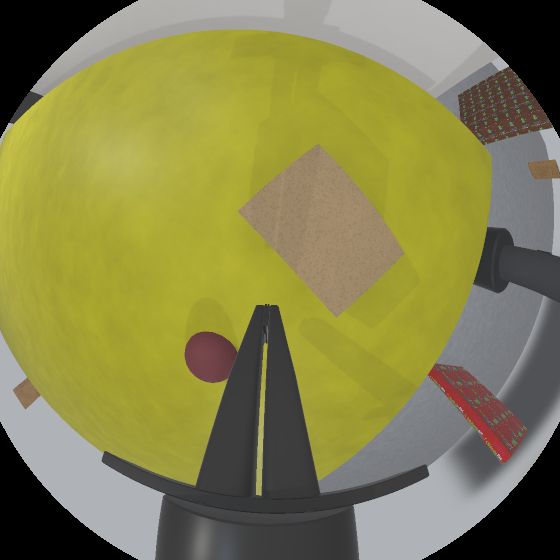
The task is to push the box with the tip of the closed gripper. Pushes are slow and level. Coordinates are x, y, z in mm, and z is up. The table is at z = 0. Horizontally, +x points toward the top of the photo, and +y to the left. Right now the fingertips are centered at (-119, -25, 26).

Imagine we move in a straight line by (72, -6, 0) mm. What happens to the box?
It slides, and turns clockwise by about 30° (seen from above).

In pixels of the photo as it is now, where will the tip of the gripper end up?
(275, 205)

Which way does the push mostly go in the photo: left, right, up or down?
up

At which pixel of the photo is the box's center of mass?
(323, 231)

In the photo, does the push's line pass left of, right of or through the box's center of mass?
Left of it
